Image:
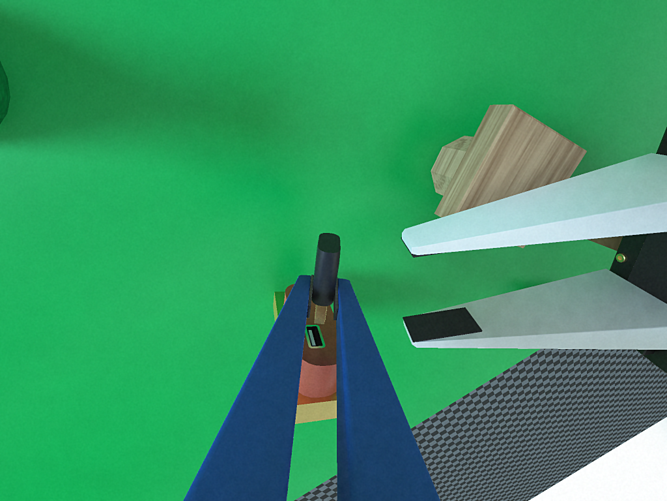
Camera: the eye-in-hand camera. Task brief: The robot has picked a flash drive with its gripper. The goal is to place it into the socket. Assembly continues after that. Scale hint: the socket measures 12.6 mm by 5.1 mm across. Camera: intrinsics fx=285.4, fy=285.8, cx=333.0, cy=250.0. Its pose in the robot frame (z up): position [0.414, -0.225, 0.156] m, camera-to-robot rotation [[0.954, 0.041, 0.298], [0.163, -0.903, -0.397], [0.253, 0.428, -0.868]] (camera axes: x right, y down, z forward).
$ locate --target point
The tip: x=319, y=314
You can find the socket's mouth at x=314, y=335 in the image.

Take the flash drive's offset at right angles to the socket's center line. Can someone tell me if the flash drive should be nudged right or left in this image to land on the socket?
It should be nudged left.
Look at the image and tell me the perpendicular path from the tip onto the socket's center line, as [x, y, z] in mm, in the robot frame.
[-2.9, 0.0, 6.2]
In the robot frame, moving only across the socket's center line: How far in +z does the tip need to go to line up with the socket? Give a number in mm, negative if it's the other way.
6
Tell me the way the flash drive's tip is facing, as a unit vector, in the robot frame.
[0.06, -0.99, -0.08]
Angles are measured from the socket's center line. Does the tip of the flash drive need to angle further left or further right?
Further left
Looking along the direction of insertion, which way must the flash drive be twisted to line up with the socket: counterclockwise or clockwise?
counterclockwise
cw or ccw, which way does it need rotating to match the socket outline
ccw
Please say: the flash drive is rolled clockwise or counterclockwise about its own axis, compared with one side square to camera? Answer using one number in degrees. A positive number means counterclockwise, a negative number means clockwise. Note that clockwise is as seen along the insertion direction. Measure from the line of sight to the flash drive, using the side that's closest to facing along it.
3
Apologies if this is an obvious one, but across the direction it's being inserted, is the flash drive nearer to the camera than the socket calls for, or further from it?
further
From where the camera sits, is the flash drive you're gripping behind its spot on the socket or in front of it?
Behind
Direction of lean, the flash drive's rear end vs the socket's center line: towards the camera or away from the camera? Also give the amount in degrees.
6° towards
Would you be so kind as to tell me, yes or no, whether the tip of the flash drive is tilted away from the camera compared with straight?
Yes
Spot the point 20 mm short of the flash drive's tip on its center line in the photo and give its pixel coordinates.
x=324, y=278
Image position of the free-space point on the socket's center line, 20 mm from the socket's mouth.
x=320, y=297
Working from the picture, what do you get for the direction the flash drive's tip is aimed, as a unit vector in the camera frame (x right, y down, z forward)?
[-0.12, 0.86, 0.49]
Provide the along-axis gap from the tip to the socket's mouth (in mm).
7
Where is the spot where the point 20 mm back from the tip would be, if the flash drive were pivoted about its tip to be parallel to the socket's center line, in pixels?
x=326, y=276
